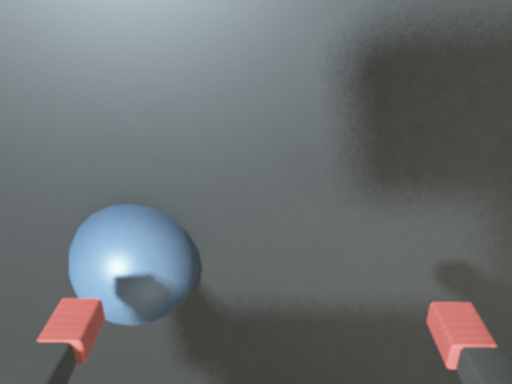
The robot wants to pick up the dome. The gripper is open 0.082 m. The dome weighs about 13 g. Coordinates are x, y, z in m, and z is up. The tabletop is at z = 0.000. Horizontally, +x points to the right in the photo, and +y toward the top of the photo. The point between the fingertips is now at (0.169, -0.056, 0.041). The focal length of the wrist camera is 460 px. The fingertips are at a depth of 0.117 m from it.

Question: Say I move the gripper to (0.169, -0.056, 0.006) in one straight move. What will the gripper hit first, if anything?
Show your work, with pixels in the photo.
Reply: Path of the gripper's tip: (264, 310) to (265, 235)
Height above the table: 0.041 m to 0.006 m
After 0.022 m, a finger hits the dome at (116, 267).
Answer: The dome
